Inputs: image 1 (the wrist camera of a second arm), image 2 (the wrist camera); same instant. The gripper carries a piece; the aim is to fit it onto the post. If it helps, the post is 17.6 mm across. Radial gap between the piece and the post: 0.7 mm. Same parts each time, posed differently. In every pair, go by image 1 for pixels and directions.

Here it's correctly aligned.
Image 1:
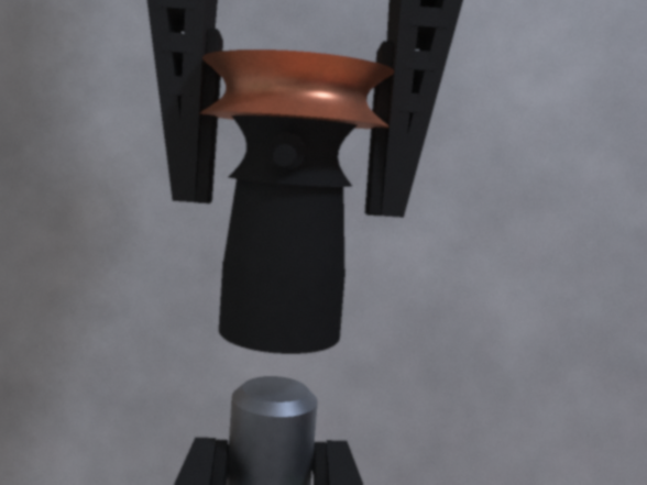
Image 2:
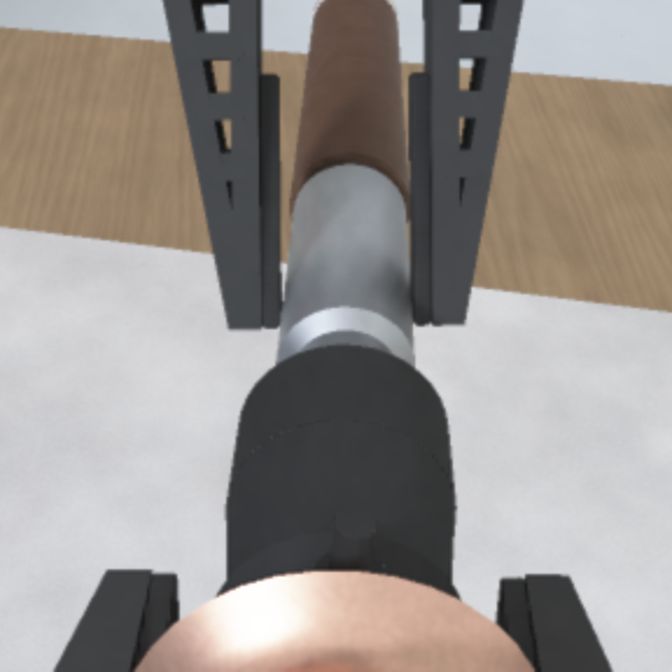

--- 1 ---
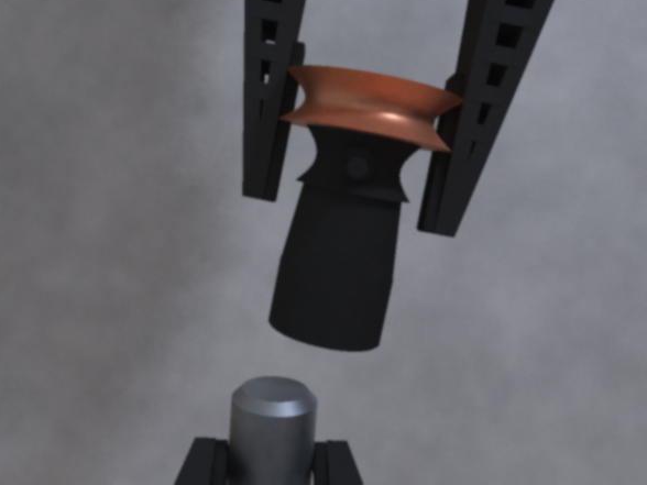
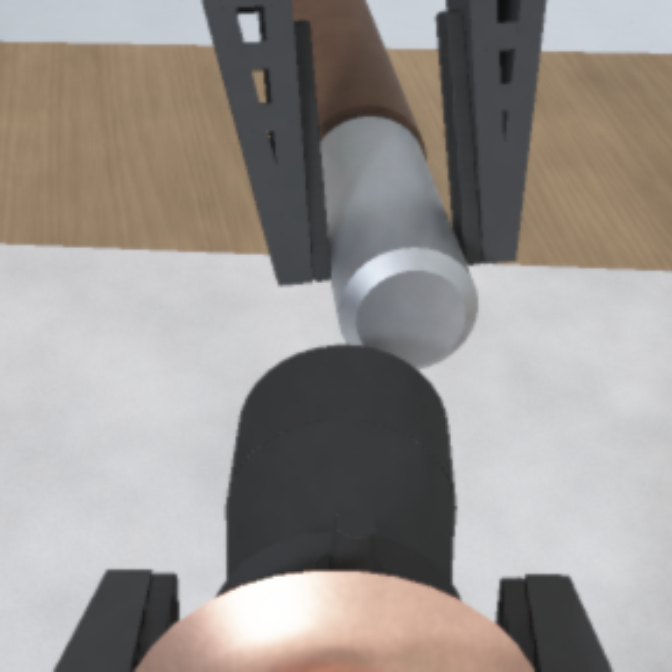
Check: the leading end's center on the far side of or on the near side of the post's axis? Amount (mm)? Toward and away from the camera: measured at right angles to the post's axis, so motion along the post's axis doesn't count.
far side, 9 mm
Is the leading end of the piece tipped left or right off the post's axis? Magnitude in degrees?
left, 7°
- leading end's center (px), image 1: (323, 331)
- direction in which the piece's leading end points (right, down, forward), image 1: [-0.19, 0.98, 0.11]
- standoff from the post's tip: 10 mm

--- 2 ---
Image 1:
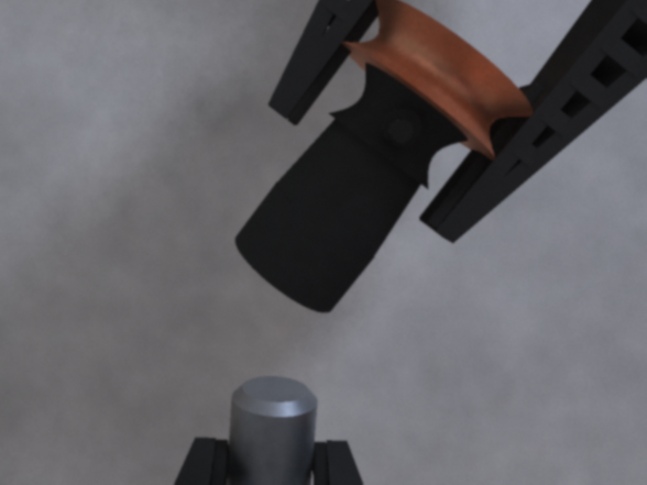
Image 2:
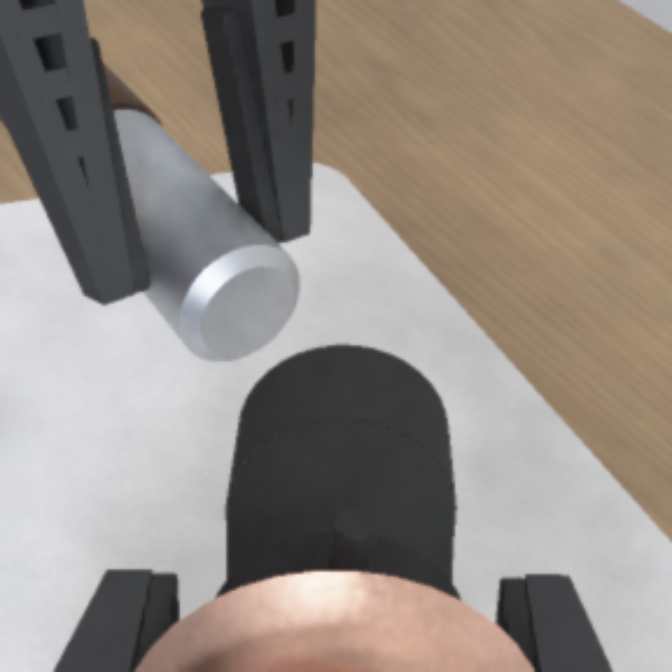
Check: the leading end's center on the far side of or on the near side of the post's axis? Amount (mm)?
far side, 2 mm
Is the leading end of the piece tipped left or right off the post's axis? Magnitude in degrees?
left, 33°
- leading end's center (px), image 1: (283, 273)
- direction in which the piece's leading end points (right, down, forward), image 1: [-0.60, 0.78, 0.17]
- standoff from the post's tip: 23 mm

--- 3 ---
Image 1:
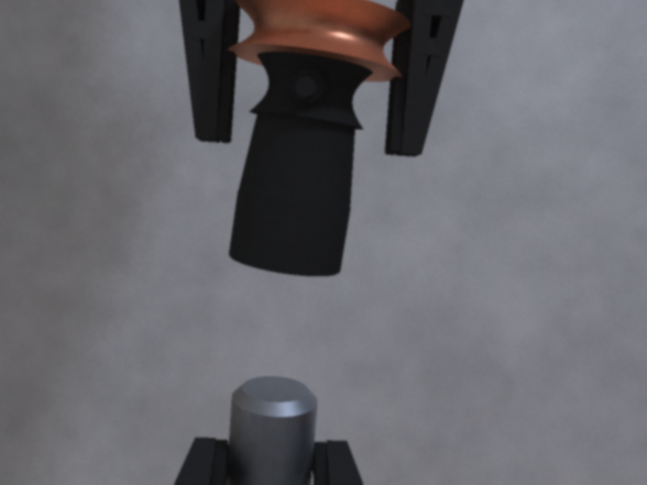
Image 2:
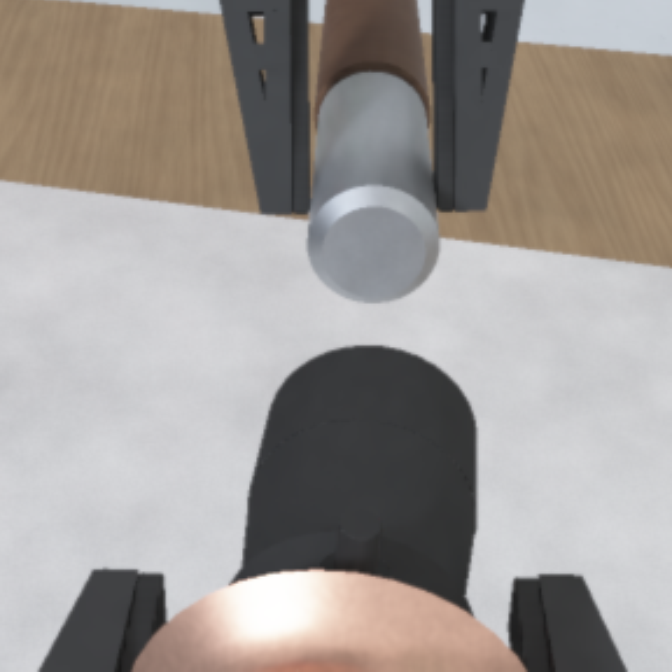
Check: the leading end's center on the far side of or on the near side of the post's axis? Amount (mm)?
far side, 11 mm
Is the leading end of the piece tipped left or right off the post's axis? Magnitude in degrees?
left, 5°
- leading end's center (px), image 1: (284, 263)
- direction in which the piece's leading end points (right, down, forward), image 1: [-0.15, 0.98, 0.11]
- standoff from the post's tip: 24 mm

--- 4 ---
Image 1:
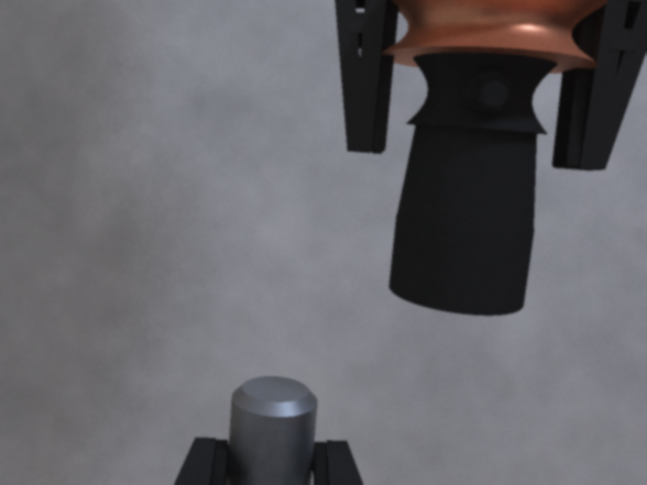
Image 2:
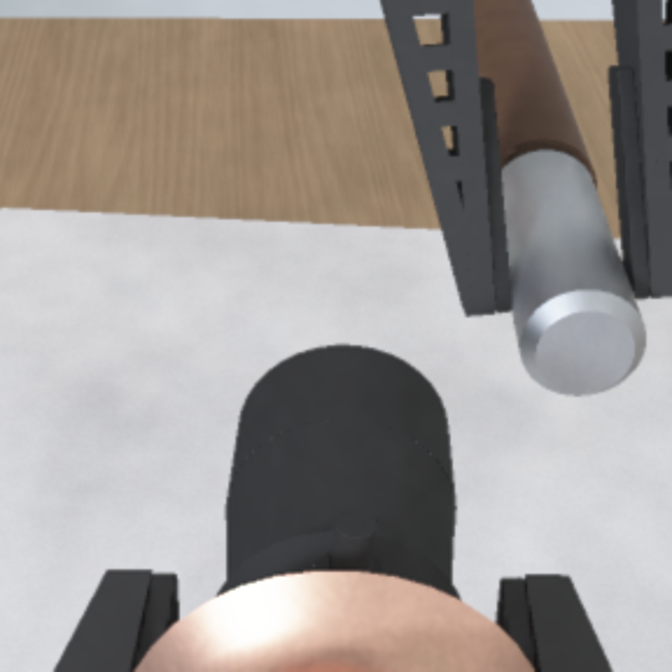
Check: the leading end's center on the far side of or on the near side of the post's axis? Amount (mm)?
near side, 3 mm
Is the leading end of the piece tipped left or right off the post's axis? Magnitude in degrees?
left, 1°
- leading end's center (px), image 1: (454, 295)
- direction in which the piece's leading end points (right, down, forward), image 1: [-0.08, 0.99, 0.15]
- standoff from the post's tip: 24 mm
